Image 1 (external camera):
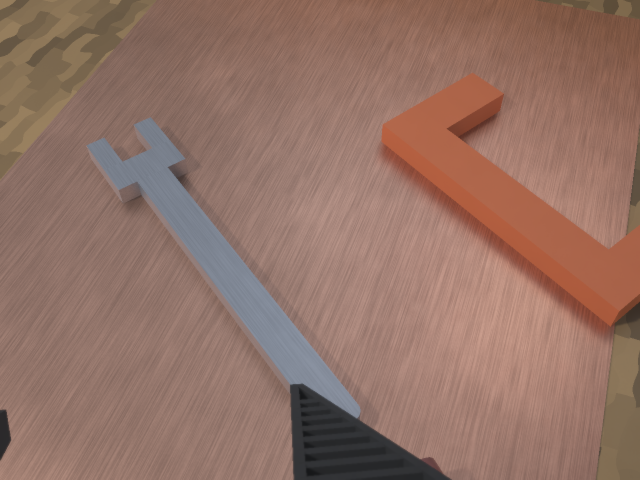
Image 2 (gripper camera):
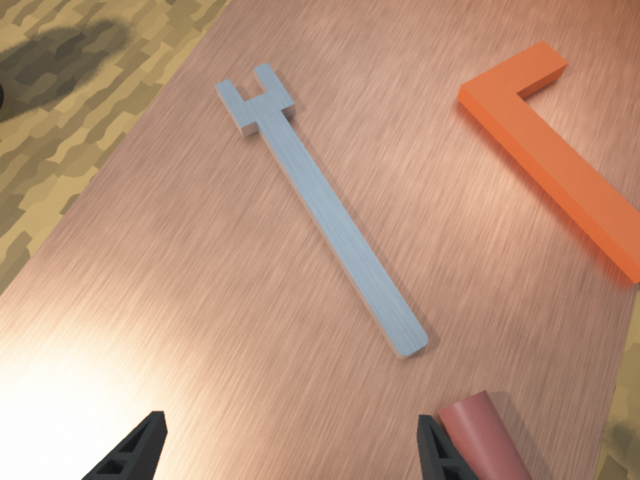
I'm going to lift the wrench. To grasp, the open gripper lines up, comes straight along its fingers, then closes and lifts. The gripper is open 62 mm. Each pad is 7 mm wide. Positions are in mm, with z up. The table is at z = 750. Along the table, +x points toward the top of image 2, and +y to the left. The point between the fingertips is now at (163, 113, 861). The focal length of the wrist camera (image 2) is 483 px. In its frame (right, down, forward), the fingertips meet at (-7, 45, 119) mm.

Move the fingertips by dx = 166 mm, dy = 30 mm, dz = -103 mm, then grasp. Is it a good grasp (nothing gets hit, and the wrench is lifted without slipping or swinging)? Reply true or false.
false

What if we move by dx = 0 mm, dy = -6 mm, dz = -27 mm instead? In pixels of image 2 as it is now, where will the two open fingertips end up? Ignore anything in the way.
(212, 427) and (421, 430)

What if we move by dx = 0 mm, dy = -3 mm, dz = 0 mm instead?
(176, 421) and (428, 425)

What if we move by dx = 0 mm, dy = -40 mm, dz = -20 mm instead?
(326, 425) and (547, 429)

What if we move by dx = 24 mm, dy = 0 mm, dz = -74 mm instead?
(230, 369) and (382, 372)

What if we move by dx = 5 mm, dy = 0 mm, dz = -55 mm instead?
(216, 415) and (390, 418)

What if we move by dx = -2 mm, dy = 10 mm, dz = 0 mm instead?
(124, 431) and (377, 435)
